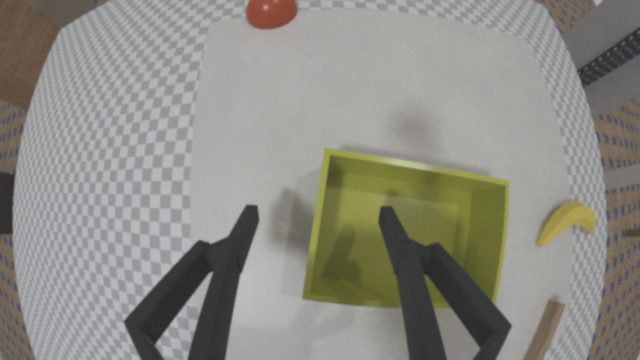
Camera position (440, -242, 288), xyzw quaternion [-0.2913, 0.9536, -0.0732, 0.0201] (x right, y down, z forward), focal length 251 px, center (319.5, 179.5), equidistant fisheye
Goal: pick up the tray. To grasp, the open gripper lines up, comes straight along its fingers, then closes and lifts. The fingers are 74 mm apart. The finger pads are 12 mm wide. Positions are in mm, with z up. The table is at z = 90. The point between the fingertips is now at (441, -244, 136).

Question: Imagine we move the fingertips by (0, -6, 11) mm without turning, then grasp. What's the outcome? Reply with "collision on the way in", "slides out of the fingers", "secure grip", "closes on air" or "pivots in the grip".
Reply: closes on air

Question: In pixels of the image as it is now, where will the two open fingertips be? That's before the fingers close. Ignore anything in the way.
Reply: (260, 203) and (389, 204)

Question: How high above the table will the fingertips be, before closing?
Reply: 58 mm
